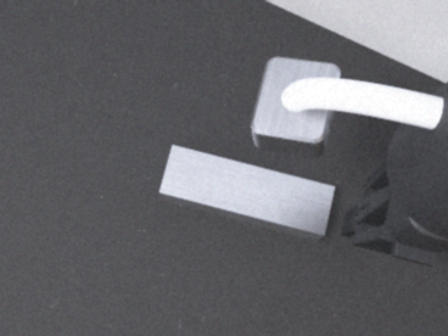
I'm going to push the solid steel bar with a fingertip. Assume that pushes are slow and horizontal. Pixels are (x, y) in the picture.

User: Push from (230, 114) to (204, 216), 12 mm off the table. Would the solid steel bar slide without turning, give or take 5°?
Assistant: No.
